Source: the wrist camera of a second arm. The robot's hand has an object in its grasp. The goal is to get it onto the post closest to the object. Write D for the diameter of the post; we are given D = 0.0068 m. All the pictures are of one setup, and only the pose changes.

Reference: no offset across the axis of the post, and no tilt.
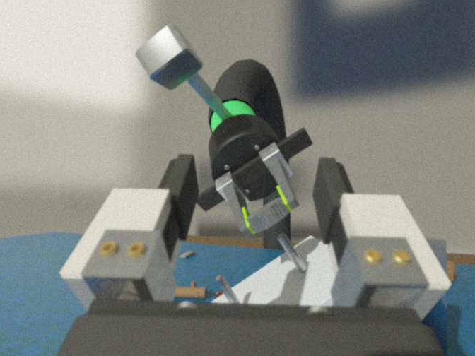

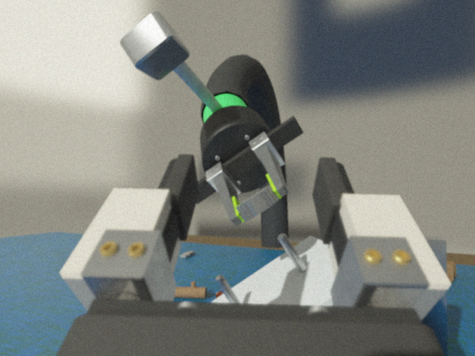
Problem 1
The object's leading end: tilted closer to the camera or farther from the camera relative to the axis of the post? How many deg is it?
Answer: 0°

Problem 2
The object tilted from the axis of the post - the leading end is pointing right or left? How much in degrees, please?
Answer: right, 1°

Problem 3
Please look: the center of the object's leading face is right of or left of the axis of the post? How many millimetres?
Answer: left, 1.8 mm
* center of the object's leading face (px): [261, 209]

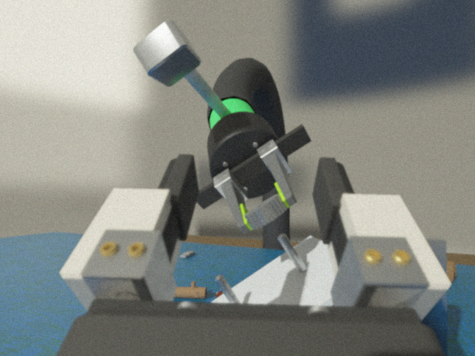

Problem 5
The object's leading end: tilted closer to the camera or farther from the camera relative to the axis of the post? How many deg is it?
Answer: 0°

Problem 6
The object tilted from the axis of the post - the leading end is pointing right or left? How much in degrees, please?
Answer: 0°

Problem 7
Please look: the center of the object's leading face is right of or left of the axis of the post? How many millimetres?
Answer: 0.0 mm
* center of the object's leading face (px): [270, 218]

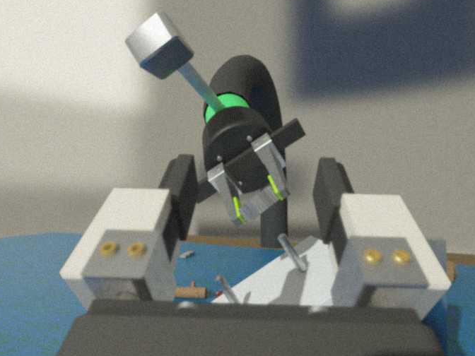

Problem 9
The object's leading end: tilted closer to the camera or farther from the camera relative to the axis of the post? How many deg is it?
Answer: closer, 7°

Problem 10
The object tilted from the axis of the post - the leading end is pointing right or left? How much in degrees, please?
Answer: right, 6°

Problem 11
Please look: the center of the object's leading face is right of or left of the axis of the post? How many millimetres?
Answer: left, 0.7 mm
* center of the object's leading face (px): [264, 211]
